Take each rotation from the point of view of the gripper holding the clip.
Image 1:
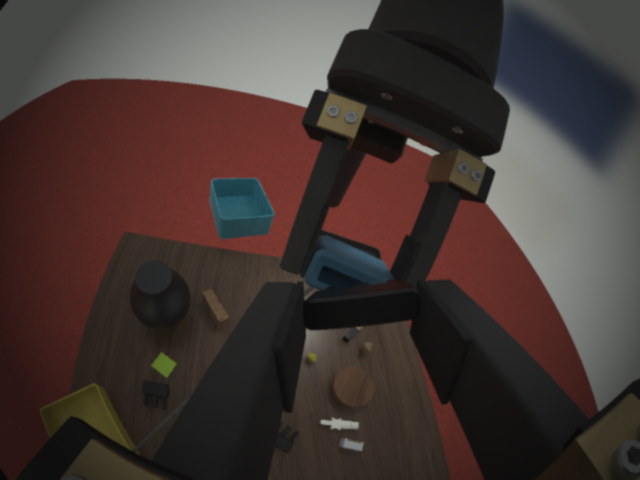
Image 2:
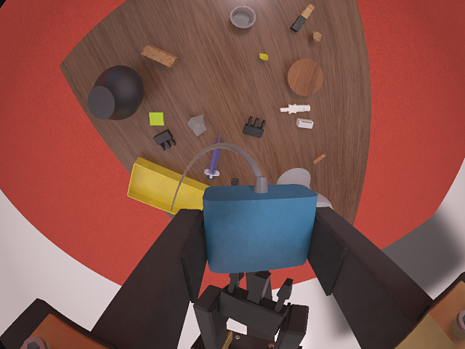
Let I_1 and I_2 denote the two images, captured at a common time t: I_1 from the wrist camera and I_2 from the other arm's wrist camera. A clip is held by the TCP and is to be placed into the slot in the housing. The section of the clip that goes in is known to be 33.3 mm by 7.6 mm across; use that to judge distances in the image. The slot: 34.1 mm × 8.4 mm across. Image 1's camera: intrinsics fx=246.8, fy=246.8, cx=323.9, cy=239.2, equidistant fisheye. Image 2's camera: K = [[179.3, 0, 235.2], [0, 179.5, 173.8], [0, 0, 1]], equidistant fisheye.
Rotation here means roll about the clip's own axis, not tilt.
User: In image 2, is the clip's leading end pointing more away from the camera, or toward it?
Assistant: toward
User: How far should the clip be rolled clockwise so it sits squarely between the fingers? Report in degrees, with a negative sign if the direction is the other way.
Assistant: 7
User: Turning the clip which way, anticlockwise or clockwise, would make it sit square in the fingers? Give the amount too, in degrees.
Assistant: 7 deg clockwise
